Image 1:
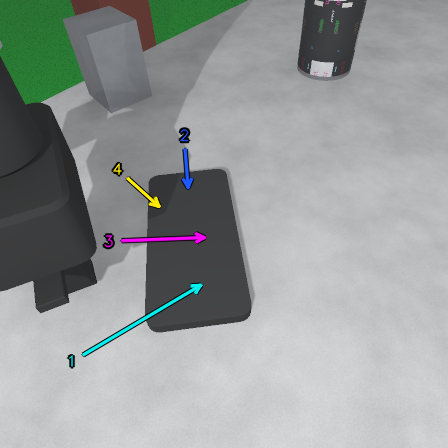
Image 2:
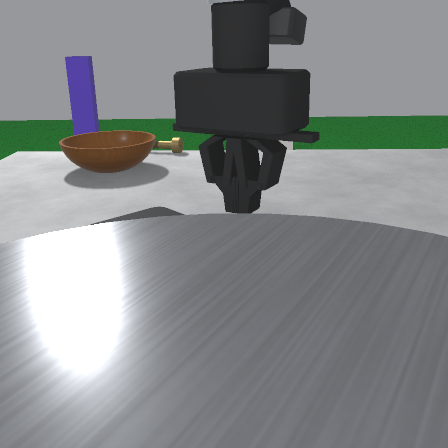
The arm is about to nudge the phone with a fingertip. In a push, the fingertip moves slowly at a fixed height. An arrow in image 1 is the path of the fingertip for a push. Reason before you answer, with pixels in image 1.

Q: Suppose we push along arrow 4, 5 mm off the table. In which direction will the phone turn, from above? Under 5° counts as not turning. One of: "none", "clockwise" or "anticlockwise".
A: Center of mass: (192, 237)
Path: (128, 178) to (158, 206)
The line of the push goes through the center of mass.
The fingertip meets that side 55° from head-on, so it slides along it, and the force ends up left of the center of mass.
That turns it clockwise.
Answer: clockwise
